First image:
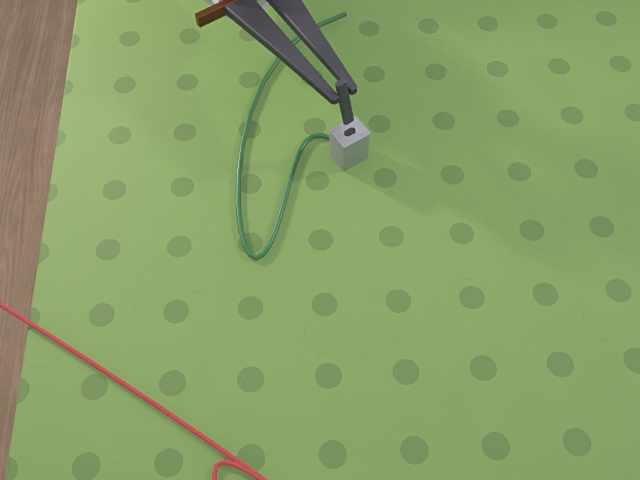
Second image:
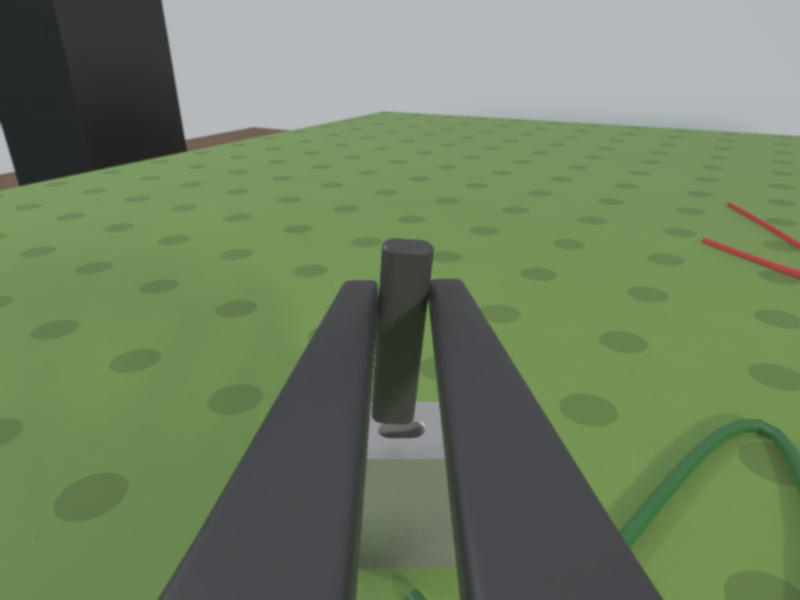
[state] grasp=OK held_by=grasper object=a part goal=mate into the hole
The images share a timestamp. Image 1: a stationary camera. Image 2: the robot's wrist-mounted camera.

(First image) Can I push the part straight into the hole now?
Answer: No. Swing the part's top 9° to the right and 4° nearer to the camera, pivoting on its tip. Shift the part 1.2 mm to the right and 4.5 mm nearer to the camera. Then slide it straight in.
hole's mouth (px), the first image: (349, 131)
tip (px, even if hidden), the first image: (348, 121)
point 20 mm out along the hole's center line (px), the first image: (350, 114)
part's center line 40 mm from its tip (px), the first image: (340, 82)
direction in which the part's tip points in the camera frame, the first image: [0.17, 0.54, 0.82]
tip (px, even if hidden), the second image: (392, 417)
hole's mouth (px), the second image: (401, 428)
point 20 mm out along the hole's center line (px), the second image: (399, 348)
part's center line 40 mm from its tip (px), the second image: (408, 247)
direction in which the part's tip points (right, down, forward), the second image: [-0.08, 0.83, 0.55]
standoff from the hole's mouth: 6.2 mm
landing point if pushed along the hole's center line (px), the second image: (393, 441)
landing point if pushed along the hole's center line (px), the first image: (348, 126)
